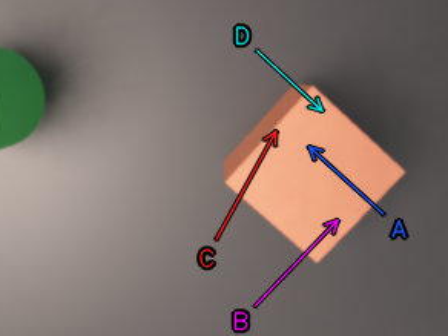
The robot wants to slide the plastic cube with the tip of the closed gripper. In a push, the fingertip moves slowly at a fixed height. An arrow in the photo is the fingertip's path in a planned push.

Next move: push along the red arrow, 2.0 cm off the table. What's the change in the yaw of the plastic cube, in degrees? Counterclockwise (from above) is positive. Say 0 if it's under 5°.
-46
